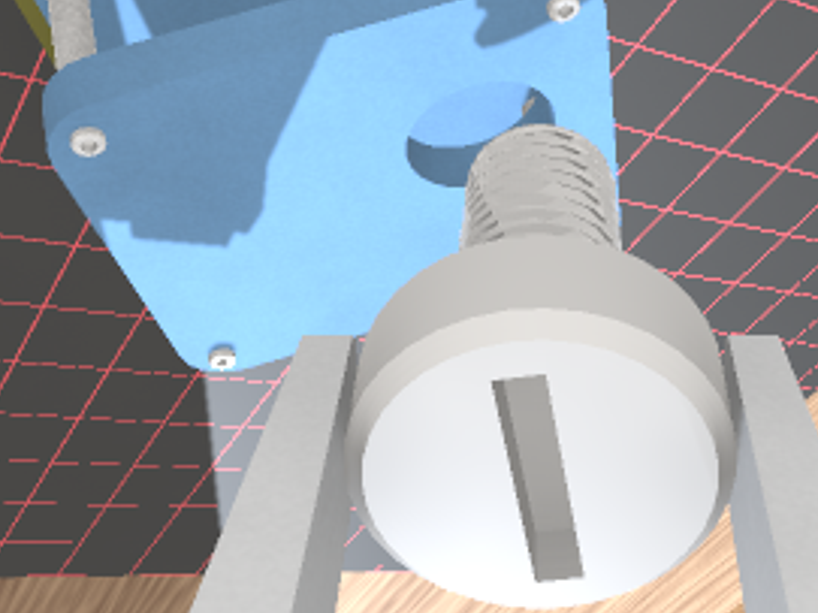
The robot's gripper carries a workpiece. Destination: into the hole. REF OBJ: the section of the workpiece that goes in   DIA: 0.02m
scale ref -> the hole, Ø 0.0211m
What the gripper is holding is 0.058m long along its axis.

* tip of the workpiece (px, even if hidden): [540, 188]
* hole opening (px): [481, 136]
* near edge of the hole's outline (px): [463, 88]
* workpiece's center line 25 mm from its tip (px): [540, 294]
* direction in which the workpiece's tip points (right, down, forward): [0.00, -0.57, 0.82]
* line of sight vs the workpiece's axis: 29 degrees
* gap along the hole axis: 11.7 mm
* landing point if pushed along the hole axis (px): [516, 122]

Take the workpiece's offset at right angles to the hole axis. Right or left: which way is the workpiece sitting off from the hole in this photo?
right

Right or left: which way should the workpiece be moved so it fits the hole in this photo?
left

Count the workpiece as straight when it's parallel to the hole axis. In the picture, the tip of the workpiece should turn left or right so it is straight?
left

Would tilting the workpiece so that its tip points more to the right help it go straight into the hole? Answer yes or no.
no

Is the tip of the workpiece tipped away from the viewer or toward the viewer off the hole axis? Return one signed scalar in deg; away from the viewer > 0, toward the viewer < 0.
26

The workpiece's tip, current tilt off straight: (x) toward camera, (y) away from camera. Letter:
y
